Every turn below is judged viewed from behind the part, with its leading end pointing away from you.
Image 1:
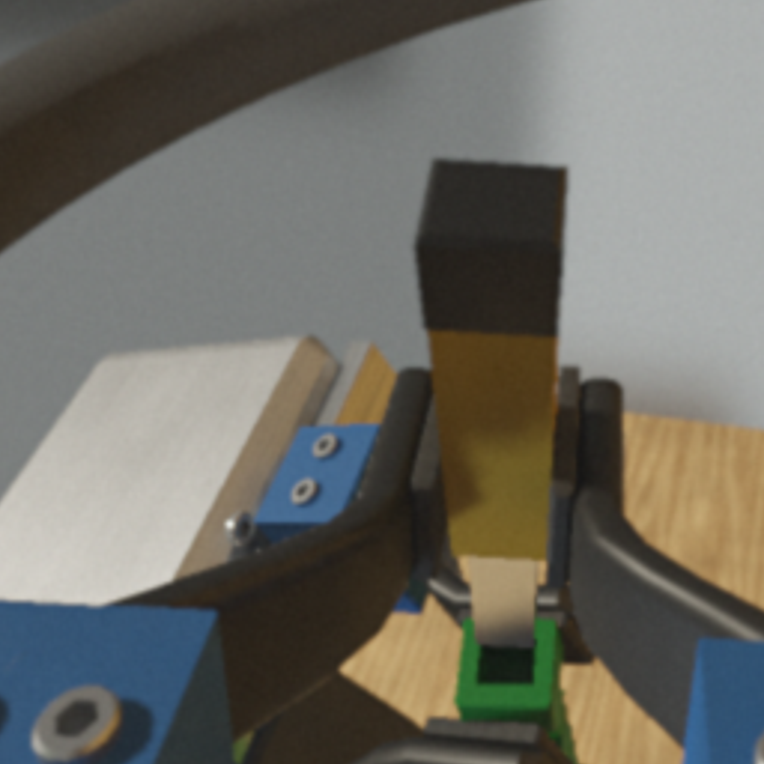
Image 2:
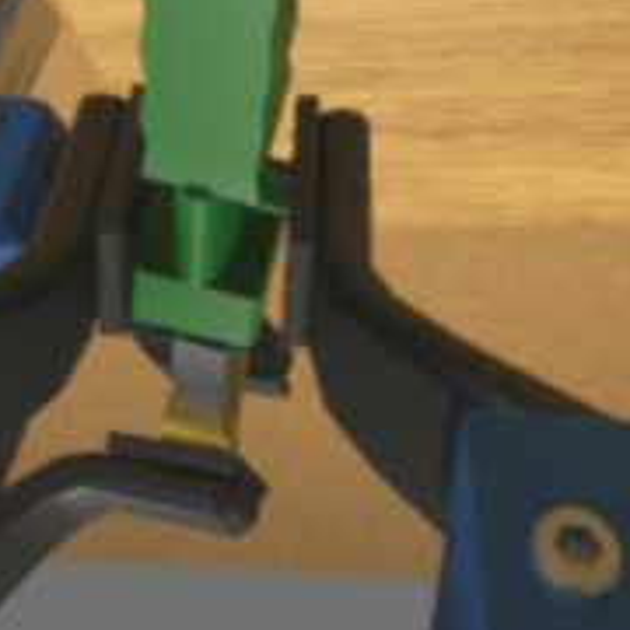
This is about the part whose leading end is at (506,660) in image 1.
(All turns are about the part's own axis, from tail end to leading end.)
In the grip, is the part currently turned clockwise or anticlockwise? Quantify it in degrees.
clockwise, 10°

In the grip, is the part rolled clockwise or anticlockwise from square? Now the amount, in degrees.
clockwise, 10°
